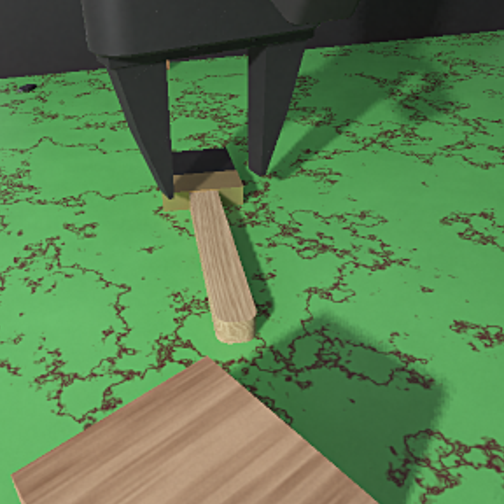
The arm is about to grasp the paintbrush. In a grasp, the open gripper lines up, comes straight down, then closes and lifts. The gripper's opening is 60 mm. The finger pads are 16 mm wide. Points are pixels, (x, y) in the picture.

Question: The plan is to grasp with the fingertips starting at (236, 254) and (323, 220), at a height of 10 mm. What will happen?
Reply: A finger hits the paintbrush on the way in.
